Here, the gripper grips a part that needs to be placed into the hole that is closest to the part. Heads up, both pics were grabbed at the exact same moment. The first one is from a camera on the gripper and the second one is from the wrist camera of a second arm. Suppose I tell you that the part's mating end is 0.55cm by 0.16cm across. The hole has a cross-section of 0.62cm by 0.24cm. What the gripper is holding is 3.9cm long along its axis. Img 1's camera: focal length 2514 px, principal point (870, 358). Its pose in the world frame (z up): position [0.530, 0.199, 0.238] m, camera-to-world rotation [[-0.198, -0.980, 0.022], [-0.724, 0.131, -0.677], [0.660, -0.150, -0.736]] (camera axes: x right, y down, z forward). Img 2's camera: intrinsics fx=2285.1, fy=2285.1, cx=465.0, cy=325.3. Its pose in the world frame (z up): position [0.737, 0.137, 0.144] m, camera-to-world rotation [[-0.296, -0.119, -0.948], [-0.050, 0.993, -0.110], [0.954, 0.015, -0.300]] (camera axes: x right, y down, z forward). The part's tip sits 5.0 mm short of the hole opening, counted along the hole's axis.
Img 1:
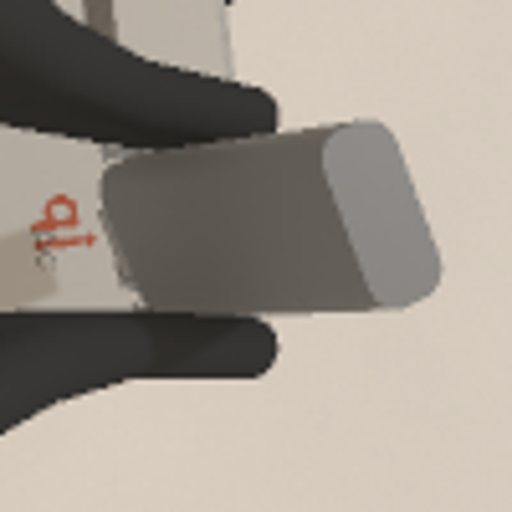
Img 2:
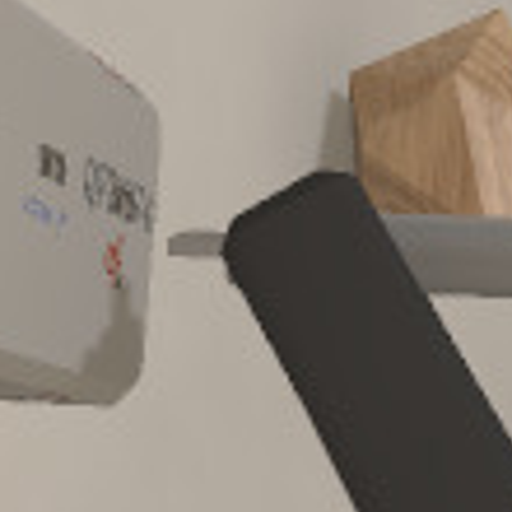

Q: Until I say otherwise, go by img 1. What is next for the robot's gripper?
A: Twist the part 15.8° clockwise, as seen from its tail end. Shift the part 3.3 mm further from the camera. Then push it straight in.
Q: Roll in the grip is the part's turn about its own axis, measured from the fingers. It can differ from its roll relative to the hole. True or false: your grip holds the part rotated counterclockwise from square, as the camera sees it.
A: True
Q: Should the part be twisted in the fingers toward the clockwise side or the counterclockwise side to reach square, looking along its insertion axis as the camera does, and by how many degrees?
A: the clockwise side, 23.9 degrees
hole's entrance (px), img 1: (128, 239)
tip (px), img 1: (118, 240)
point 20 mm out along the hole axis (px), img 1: (251, 227)
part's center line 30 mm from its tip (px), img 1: (316, 221)
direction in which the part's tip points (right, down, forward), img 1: [-0.67, 0.01, 0.74]
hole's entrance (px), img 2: (124, 204)
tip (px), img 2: (175, 243)
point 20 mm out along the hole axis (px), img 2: (344, 212)
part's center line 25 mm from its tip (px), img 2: (455, 254)
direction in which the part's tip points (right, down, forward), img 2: [-0.98, -0.05, 0.17]
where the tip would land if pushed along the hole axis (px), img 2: (121, 240)
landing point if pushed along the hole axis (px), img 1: (89, 243)
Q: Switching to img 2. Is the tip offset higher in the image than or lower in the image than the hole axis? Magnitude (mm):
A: lower, 3.2 mm
